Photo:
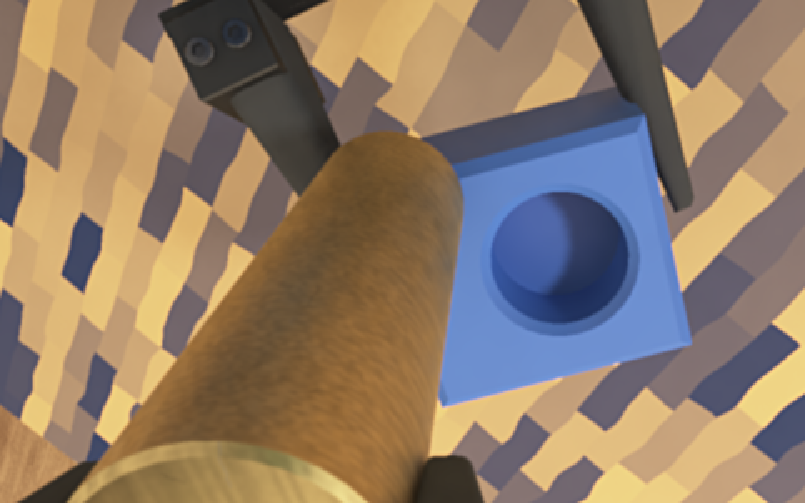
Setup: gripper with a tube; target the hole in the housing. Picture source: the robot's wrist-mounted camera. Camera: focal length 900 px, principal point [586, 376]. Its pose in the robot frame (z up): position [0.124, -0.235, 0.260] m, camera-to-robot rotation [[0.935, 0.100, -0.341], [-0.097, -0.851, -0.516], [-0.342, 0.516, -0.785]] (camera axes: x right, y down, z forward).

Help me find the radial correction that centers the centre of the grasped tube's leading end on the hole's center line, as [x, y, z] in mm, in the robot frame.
[28.5, -16.3, -11.9]
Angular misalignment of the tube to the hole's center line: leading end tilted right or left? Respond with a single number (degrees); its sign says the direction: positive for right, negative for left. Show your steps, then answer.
Leading end at [391, 204]
50 mm back along its center line: [352, 300]
If it were straight, that would be at [351, 296]
The difference has a component of 0.3 px right
At about 7.22 px/mm, that's 0.3 / 7.22 = 0.0 mm
Its back end leans asin(0.0 / 50) = 0° that way
Final answer: 0
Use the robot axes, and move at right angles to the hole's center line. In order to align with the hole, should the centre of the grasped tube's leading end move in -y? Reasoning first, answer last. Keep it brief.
Move right ≈ 33.9 mm, along [0.89, -0.24, -0.40]
Move away from the camera ≈ 8.4 mm, along [-0.18, -0.97, 0.18]
y: 33.9 × -0.24 + 8.4 × -0.97 = -16.3 mm
Final answer: Yes
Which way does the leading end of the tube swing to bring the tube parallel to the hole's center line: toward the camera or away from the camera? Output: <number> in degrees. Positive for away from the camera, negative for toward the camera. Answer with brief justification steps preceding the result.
Leading end at [391, 204]
50 mm back along its center line: [352, 300]
If it were straight, that would be at [351, 296]
The difference has a component of 3.5 px away from the camera
At about 6.55 px/mm, that's 3.5 / 6.55 = 0.5 mm
Its back end leans asin(0.5 / 50) = 1° that way, so its leading end points toward the camera
Final answer: 1
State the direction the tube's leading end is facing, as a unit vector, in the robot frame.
[-0.42, -0.07, -0.90]
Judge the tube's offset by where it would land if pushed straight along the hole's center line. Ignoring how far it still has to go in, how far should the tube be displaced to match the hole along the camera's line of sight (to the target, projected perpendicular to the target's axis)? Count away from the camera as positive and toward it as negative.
+8.4 mm
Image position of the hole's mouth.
[560, 262]
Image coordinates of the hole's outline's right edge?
[629, 270]
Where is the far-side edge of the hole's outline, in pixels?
[552, 327]
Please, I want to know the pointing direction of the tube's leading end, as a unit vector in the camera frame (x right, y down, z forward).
[-0.08, -0.44, 0.89]
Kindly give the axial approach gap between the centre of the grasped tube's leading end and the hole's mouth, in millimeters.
1.0 mm
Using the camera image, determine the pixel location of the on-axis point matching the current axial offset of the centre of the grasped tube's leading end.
[560, 264]
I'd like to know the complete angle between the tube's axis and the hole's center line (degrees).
1°
